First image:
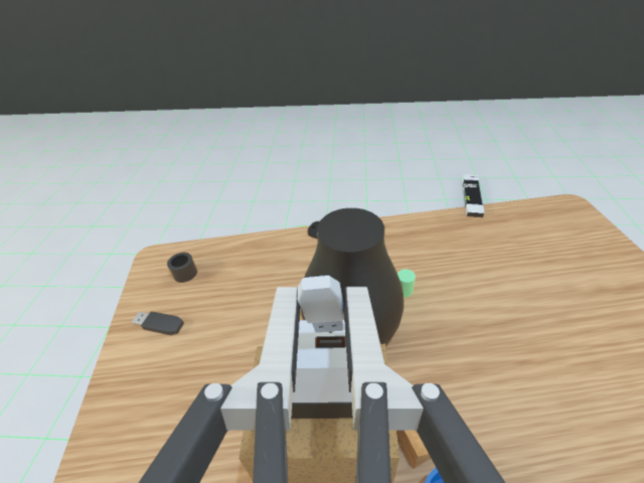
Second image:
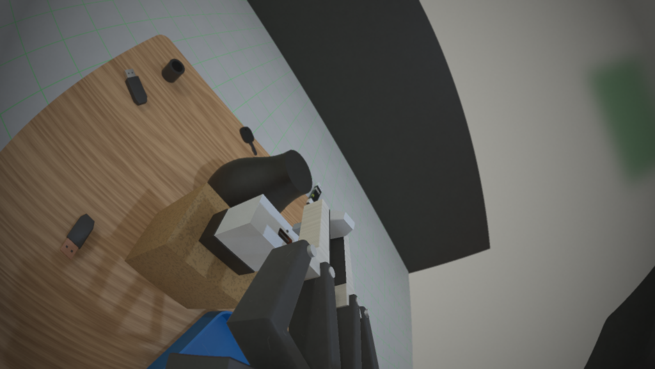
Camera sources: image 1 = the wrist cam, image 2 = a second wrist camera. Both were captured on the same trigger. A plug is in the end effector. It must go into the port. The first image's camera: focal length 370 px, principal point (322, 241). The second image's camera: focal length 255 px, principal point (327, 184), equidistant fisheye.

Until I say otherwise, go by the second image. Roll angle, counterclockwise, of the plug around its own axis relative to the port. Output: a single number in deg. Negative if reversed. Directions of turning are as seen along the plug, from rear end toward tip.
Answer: 1

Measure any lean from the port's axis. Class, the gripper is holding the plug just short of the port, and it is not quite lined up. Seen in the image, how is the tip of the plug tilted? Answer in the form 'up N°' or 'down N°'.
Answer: up 3°

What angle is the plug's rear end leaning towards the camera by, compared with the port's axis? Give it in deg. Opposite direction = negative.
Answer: 11

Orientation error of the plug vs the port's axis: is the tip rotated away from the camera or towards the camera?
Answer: Away

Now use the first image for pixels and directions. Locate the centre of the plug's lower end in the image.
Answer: (329, 326)

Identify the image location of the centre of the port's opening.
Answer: (330, 342)

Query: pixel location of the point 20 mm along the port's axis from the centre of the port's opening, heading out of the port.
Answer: (328, 314)

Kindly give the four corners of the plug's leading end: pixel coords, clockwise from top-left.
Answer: (315, 323), (343, 320), (343, 330), (315, 333)

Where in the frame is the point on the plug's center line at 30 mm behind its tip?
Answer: (318, 291)

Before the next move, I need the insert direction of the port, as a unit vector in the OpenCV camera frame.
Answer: [0.06, 0.73, 0.68]

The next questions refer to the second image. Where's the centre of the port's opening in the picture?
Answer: (285, 237)

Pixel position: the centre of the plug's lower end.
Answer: (299, 232)

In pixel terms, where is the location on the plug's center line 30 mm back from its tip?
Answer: (339, 223)

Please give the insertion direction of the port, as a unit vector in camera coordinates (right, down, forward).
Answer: [-0.86, 0.33, 0.39]

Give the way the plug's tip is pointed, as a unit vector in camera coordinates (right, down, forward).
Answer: [-0.78, 0.28, 0.55]

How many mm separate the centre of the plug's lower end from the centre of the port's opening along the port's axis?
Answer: 10.4 mm

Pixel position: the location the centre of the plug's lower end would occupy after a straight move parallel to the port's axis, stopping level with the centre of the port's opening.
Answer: (285, 236)

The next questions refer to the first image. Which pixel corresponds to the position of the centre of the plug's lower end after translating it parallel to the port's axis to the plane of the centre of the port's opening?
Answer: (330, 340)
